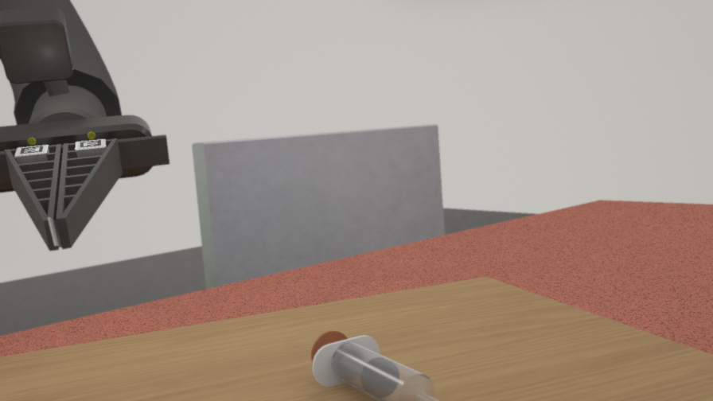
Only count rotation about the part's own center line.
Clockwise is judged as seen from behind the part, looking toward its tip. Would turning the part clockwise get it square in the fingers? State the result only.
No
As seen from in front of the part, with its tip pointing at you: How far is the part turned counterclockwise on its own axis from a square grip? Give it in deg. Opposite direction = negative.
5.3
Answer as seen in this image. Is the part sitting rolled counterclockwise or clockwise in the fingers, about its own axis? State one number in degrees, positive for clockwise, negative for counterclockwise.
-5.3
